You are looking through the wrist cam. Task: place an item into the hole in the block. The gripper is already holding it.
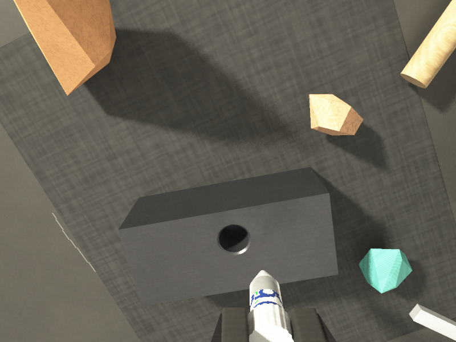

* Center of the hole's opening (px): (234, 239)
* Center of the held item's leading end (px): (262, 273)
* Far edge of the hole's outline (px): (235, 253)
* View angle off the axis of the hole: 28 degrees
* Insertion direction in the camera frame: [0.00, -0.30, 0.95]
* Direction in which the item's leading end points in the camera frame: [0.03, -0.29, 0.96]
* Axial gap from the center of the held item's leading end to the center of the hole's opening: 17.8 mm
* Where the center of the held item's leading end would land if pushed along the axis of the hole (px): (259, 251)
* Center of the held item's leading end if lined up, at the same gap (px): (234, 260)
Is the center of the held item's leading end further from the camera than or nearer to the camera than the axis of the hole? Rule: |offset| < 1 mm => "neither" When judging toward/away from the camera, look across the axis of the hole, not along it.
Further
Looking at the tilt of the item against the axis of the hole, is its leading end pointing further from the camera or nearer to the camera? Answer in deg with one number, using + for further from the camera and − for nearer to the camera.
1
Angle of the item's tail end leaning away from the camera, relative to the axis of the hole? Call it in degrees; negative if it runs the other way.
-1
